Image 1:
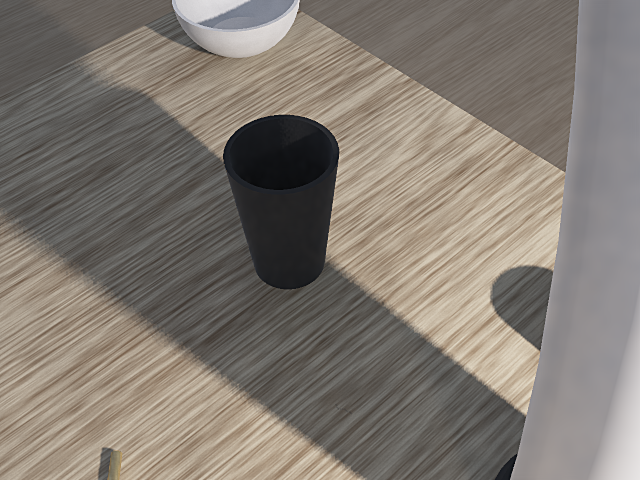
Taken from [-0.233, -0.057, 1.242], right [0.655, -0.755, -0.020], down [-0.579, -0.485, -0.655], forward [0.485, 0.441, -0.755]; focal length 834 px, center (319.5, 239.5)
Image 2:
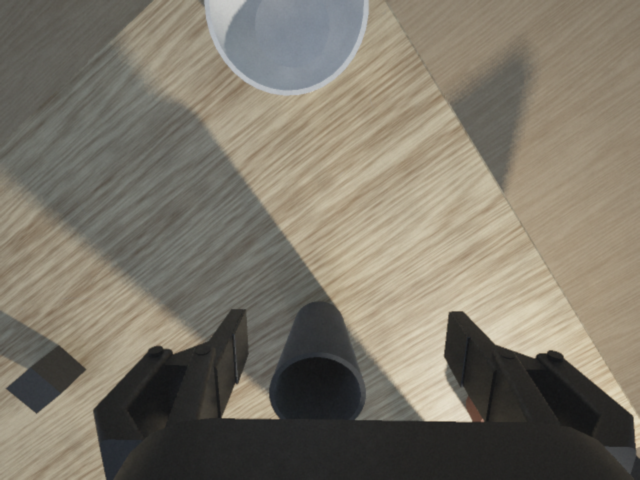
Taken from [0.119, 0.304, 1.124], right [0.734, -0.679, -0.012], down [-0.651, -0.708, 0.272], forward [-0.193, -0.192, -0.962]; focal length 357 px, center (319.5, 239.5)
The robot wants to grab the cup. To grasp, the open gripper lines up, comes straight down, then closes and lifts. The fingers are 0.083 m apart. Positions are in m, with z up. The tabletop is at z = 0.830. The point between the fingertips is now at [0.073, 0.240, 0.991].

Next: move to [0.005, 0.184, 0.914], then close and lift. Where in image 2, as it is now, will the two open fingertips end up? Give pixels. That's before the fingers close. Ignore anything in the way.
[259, 385] and [378, 387]

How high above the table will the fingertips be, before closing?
0.084 m

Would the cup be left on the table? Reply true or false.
false
